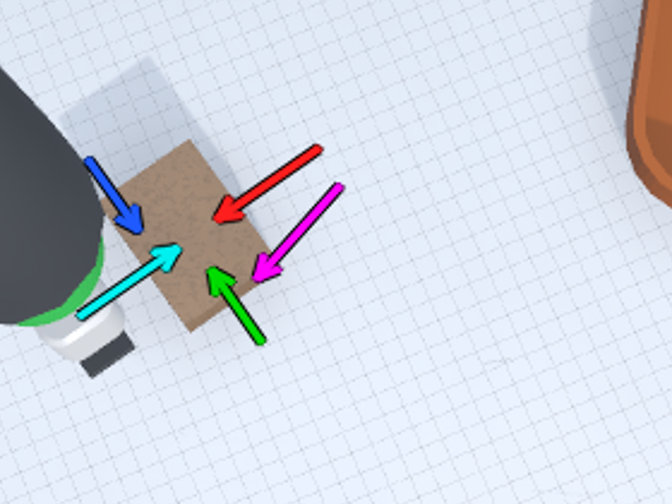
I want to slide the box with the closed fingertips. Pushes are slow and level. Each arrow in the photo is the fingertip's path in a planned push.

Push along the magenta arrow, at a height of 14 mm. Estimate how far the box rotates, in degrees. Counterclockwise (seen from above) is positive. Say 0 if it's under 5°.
-20
